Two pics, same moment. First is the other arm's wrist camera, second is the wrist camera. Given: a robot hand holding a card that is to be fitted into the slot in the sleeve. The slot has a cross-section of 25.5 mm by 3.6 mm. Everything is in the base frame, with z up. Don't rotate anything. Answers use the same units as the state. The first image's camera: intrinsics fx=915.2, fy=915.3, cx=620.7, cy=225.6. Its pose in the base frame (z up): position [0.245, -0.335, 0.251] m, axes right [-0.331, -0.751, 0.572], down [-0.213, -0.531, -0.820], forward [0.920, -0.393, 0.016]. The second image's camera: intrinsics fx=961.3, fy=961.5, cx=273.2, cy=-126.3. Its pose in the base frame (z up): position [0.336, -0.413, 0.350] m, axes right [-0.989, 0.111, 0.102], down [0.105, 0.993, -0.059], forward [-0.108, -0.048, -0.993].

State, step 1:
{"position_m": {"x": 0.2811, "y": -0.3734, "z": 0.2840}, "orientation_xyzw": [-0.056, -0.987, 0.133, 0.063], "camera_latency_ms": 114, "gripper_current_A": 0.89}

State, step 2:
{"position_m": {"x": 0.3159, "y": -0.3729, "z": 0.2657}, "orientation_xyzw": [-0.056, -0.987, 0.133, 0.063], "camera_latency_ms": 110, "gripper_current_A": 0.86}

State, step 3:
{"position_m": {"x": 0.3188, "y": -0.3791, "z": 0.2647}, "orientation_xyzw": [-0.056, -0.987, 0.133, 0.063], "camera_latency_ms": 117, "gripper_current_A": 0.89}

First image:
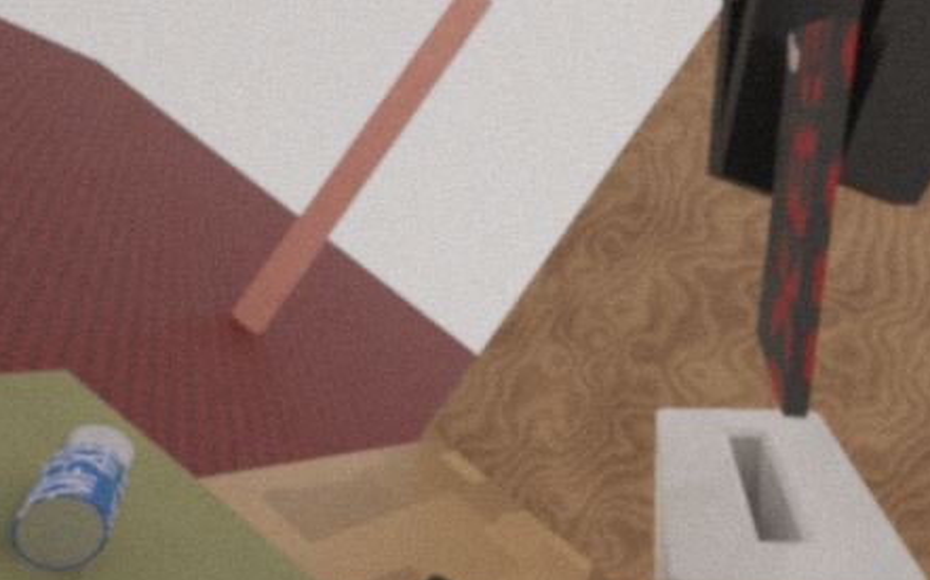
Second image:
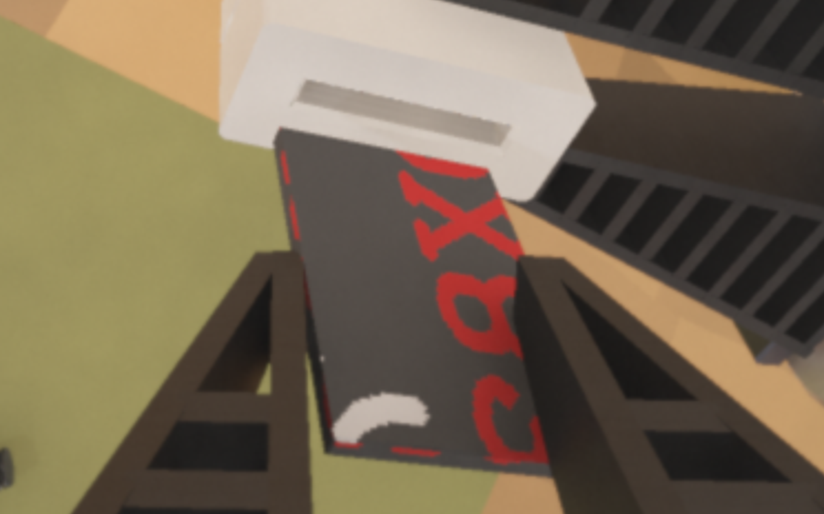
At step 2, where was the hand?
{"x": 0.3159, "y": -0.3729, "z": 0.2657}
